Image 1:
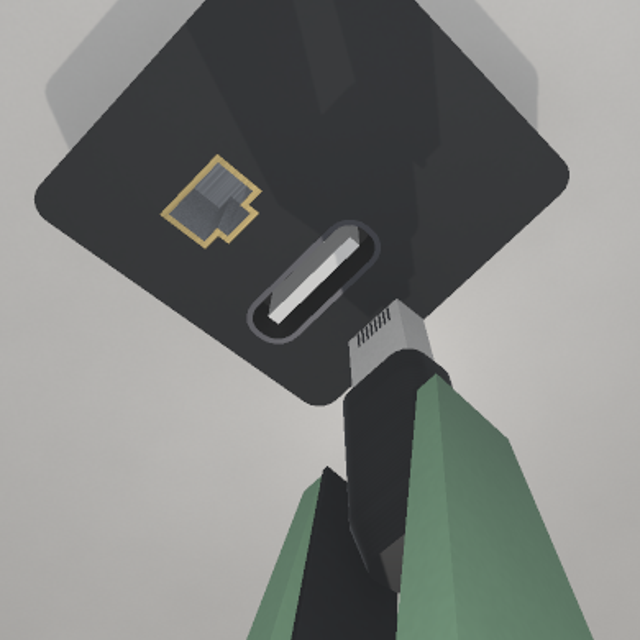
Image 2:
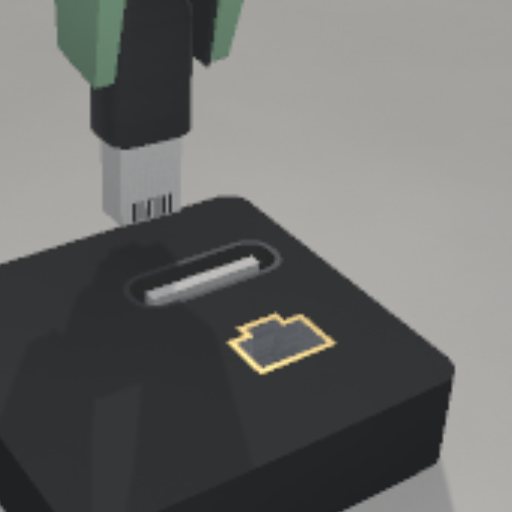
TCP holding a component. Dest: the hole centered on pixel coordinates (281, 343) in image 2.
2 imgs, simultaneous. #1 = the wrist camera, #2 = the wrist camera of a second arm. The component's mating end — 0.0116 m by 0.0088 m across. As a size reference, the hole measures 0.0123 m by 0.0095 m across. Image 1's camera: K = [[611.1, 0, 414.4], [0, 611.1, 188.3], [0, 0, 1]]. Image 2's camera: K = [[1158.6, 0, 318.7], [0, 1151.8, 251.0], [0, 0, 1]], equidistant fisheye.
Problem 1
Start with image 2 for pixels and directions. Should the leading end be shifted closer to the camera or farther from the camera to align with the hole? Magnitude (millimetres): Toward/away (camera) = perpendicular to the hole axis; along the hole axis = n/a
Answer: closer, 27.4 mm

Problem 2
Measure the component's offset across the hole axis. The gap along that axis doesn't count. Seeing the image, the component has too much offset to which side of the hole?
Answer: The left

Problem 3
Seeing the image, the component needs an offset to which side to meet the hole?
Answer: The right

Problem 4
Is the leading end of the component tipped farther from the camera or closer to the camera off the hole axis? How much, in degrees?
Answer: closer, 4°
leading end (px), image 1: (385, 329)
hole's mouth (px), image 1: (211, 202)
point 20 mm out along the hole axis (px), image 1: (183, 256)
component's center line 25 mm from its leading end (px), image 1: (405, 441)
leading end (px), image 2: (142, 211)
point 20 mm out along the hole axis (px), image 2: (288, 234)
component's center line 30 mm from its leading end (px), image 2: (140, 46)
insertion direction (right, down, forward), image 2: [-0.07, 0.84, 0.54]
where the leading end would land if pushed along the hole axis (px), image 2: (142, 244)
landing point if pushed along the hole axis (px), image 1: (382, 309)
